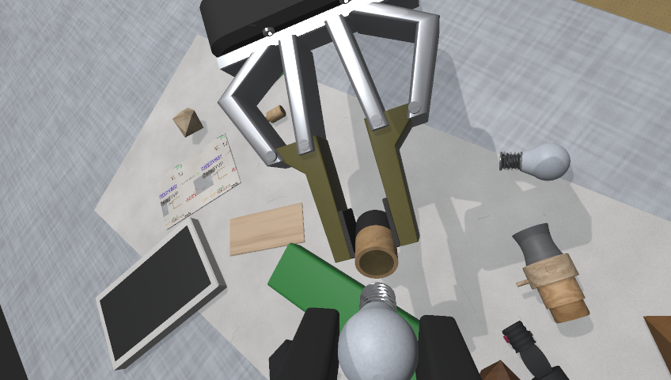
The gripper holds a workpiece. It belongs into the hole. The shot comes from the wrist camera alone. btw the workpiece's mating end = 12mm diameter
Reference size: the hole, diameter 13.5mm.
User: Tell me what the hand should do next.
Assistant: Swing the workpiece's back end 16 deg further from the camera, pivoting on its leading end. Shift the workpiece 5.7 mm further from the camera. Then push it straight in.
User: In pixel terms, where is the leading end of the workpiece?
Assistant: [377, 297]
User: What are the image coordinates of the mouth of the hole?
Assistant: [376, 263]
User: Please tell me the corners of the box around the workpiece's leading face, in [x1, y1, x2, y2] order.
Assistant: [360, 281, 395, 312]
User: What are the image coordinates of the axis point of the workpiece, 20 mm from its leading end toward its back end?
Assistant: [377, 336]
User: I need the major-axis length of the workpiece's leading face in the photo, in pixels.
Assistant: 35
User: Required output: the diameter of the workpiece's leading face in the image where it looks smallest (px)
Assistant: 30
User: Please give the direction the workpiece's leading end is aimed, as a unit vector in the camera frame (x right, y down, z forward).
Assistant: [0.09, -0.30, 0.95]
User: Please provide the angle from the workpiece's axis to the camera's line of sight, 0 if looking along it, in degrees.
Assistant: 32
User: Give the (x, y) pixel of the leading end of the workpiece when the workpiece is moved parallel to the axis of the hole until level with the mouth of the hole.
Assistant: [376, 252]
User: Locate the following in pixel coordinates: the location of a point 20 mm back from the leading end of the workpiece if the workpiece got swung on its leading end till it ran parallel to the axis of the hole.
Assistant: [379, 350]
